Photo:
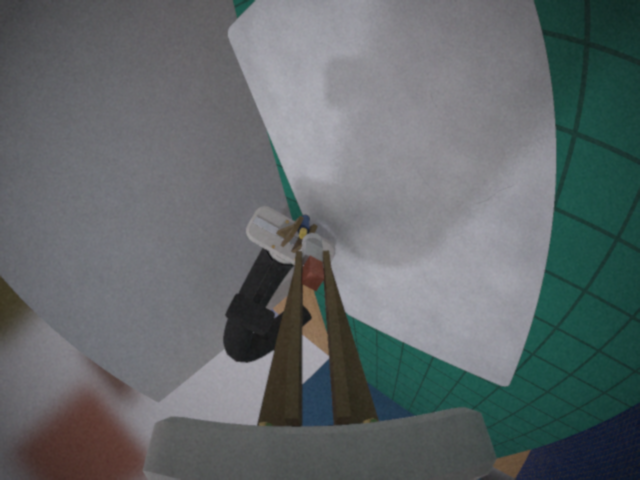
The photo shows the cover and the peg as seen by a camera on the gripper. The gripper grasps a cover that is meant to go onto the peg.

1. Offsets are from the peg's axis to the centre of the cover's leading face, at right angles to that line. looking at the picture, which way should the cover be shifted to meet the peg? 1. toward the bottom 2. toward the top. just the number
2
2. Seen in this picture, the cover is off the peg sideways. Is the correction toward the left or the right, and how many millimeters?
Toward the left, 7.7 mm
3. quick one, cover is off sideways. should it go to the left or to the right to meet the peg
to the left
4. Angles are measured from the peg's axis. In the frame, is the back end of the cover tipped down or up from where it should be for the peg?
down
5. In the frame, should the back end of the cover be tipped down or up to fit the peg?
up
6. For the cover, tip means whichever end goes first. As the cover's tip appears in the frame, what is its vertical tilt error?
Tip tilted up
